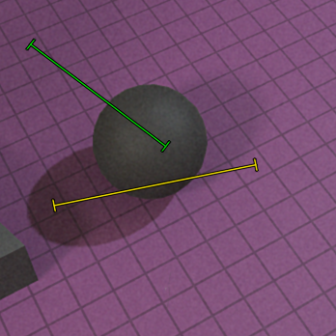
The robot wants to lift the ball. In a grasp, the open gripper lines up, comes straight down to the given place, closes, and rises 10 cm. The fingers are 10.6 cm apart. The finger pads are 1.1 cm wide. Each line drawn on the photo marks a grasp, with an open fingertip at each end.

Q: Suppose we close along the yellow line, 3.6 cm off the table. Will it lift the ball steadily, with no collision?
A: No
